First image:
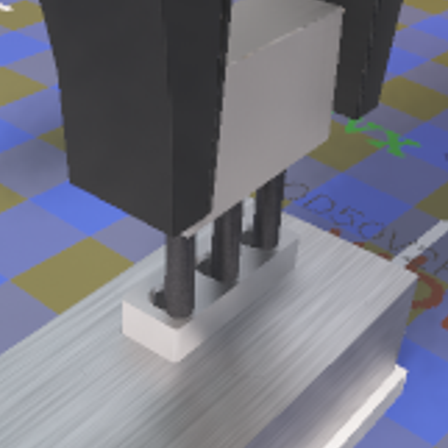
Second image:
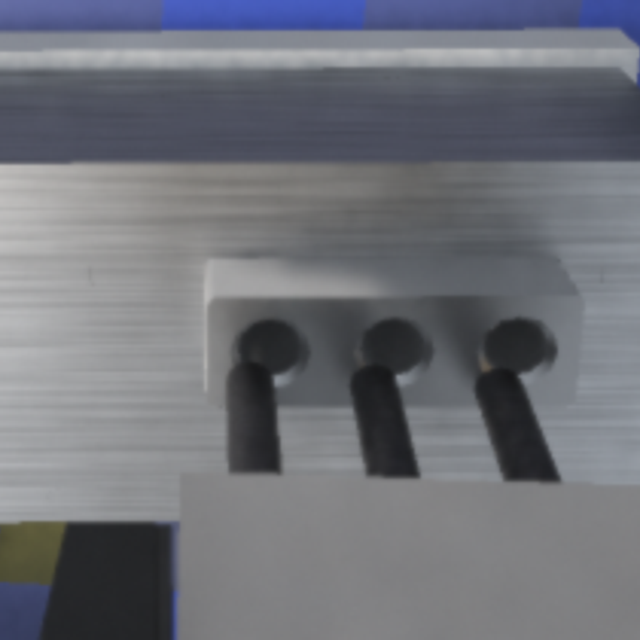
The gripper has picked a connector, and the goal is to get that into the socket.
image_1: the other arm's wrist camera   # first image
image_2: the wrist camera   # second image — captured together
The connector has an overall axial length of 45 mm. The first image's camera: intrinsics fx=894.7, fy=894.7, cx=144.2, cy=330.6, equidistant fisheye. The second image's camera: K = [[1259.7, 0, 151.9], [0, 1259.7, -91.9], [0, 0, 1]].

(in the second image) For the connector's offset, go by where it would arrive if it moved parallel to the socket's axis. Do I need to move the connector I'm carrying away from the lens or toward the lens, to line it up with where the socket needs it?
I need to move it toward the lens.

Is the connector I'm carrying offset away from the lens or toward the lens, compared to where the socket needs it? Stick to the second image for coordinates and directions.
It's offset away from the lens.

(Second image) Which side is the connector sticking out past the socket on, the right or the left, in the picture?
left

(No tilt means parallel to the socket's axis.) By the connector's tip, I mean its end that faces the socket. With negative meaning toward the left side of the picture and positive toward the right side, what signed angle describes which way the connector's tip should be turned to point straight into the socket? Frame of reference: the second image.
-2°

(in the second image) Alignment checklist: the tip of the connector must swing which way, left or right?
left

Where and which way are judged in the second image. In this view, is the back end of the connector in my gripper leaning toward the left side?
Yes
